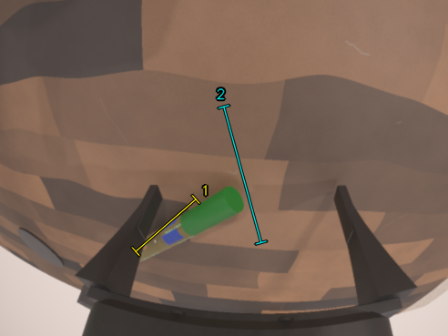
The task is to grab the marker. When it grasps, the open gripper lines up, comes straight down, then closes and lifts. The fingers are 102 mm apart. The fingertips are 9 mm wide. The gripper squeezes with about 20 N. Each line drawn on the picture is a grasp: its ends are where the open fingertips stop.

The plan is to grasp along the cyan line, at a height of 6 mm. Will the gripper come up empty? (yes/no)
yes
